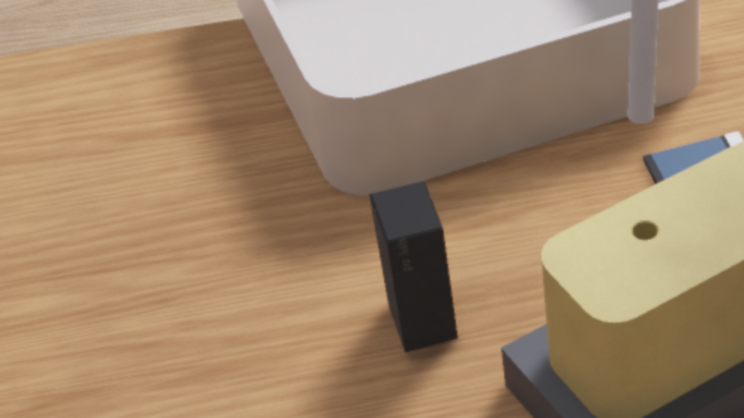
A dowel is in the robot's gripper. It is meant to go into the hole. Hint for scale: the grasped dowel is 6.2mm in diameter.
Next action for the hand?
Tilt the dowel's rear end 3° left and 5° towards the camera, pivoting on its lower end. Move the dowel 3 mm away from the camera. Then slide it straight in.
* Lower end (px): (640, 116)
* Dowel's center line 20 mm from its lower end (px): (643, 47)
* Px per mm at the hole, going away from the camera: 2.8
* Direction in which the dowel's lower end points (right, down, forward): [-0.07, 0.74, 0.67]
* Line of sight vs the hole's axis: 44°
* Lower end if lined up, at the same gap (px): (641, 107)
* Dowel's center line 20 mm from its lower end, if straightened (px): (639, 52)
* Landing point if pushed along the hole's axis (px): (643, 238)
